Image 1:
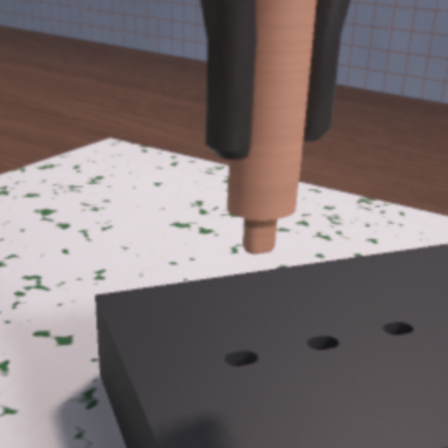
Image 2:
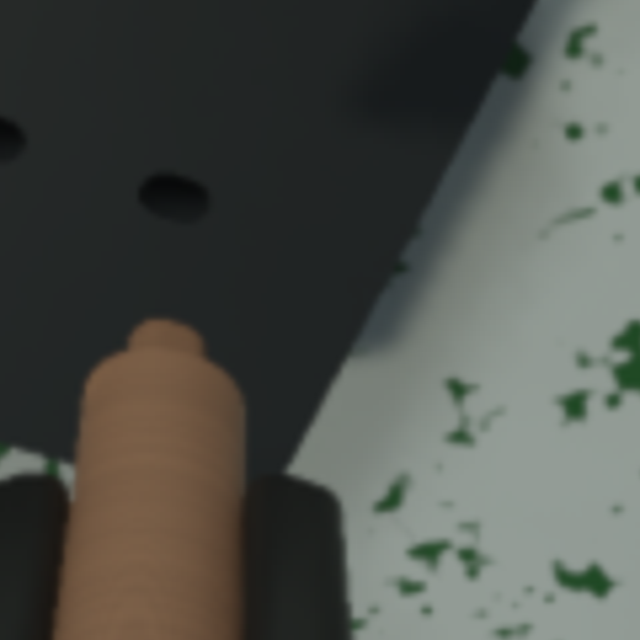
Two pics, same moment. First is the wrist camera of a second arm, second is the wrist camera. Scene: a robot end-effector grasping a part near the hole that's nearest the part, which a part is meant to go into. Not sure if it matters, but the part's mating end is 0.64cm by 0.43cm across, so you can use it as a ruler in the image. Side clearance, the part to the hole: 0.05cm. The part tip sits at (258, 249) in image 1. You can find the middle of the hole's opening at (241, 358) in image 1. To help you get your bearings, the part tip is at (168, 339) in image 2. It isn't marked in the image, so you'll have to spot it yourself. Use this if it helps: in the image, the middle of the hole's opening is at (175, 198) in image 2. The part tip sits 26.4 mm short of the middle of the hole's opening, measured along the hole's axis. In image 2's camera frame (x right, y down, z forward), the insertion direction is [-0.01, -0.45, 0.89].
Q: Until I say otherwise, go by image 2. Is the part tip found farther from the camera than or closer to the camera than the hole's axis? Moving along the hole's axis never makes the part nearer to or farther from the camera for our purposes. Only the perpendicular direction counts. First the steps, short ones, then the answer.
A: Image 2: tip at (168, 339), hole at (175, 198)
Image 1: tip at (258, 249), hole at (241, 358)
Let g be the gap along the axis, d the offset away from image 2's camera, and s the offset to the right in image 2
s ≈ 0.1 mm
In image 2 it looks 11.8 mm out along the axis: 0.55 g + 0.84 d = 11.8
In image 1 it looks 20.4 mm out along the axis: 0.82 g + 0.42 d - 0.38 s = 20.4
Solving: g = 26.7 mm, d = -3.4 mm
=> closer
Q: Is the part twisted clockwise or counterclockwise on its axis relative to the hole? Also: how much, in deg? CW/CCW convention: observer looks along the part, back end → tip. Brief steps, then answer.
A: Across its tip, its midline runs from (138, 329) to (198, 348)
Matched to the hole, that would run from (138, 329) to (198, 348)
So it's rolled about 0°
=> 0°
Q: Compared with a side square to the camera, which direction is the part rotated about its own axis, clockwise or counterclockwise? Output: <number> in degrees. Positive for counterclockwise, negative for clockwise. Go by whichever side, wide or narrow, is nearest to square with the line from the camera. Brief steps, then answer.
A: Across its tip, its midline runs from (138, 329) to (198, 348)
Square to the camera, that would run from (136, 337) to (200, 341)
So it's rolled about 18° clockwise
=> -18
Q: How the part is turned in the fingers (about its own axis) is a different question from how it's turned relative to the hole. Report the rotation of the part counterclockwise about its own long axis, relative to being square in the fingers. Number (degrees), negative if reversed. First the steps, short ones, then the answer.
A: Across its tip, its midline runs from (138, 329) to (198, 348)
Square in the fingers, that would run from (136, 339) to (200, 339)
So it's rolled about 21° clockwise
=> -21
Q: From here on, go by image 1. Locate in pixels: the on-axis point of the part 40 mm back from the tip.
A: (274, 23)
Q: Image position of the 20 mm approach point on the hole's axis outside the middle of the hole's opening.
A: (246, 273)
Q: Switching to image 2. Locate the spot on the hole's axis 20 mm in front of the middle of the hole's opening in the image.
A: (168, 323)
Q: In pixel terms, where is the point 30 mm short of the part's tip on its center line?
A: (151, 612)
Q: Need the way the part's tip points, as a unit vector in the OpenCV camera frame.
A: [-0.01, -0.44, 0.90]
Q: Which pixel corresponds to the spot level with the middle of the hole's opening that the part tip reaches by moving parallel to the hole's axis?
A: (178, 170)
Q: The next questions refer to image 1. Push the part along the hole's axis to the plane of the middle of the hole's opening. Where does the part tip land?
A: (251, 365)
